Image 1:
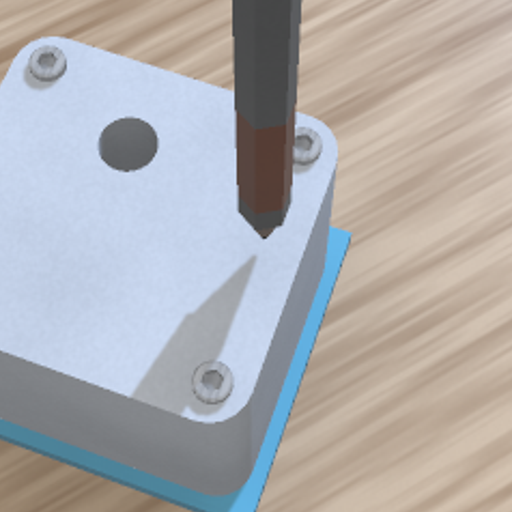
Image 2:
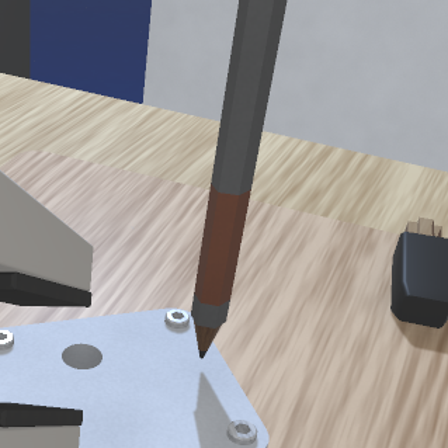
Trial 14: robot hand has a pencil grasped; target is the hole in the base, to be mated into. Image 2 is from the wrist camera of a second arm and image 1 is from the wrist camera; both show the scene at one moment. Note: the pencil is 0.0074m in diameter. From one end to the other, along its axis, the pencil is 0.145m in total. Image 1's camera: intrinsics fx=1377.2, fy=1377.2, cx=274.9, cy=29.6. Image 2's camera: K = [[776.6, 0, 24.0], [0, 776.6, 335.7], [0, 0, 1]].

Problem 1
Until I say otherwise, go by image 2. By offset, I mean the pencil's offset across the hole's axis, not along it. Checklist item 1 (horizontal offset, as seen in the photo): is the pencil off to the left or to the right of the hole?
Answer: Right
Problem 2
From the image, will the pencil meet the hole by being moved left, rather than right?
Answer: Yes
